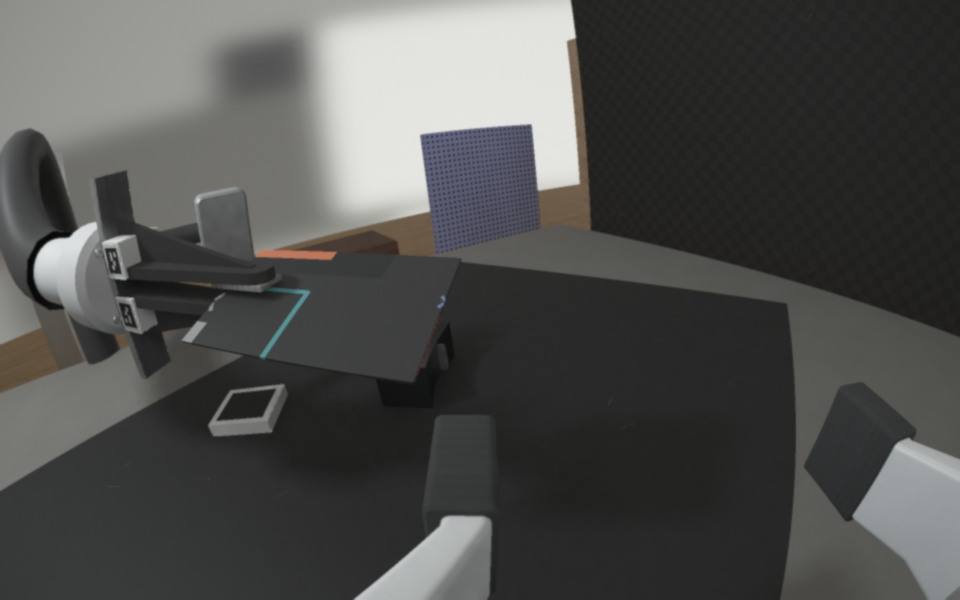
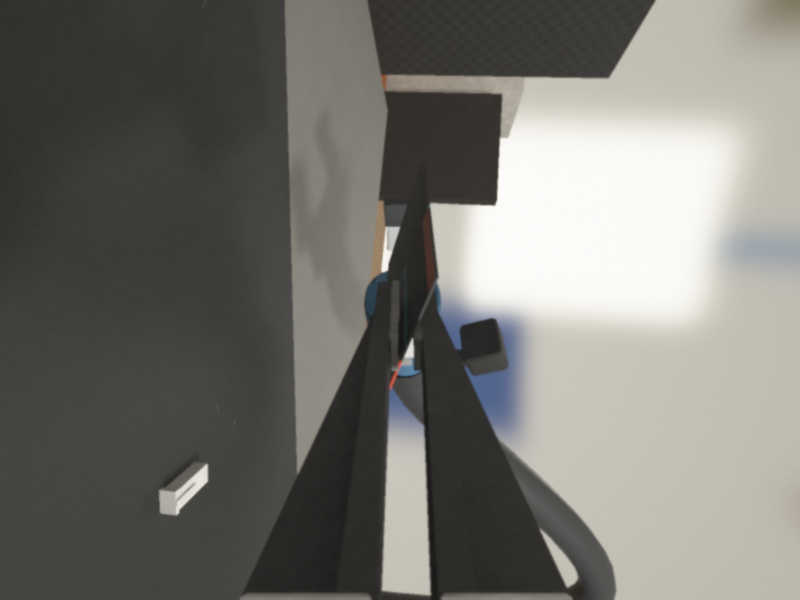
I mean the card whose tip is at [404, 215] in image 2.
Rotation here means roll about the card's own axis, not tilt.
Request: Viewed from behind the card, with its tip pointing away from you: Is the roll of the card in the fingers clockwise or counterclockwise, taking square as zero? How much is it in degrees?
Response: clockwise, 17 deg

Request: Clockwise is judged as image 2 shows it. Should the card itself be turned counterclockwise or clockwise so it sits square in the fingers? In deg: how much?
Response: counterclockwise, 17 deg
